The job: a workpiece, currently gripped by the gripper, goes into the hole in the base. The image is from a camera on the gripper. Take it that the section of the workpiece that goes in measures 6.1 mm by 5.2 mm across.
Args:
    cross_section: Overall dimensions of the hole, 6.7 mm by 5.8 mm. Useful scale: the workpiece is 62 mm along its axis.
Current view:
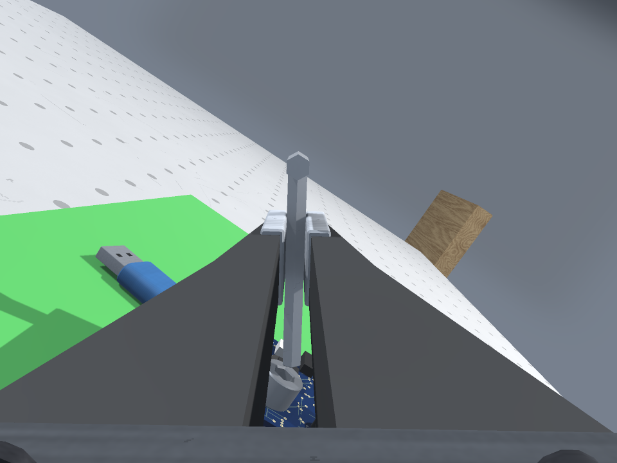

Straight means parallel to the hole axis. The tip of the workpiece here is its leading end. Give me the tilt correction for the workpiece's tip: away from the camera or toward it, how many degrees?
Toward the camera, 8°

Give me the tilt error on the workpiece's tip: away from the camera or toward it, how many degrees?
Away from the camera, 8°

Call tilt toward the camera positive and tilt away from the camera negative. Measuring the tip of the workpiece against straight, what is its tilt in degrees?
-8°

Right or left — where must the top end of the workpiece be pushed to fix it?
It must be pushed to the right.

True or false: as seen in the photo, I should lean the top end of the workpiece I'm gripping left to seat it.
False

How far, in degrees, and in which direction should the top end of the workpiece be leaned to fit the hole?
30° to the right
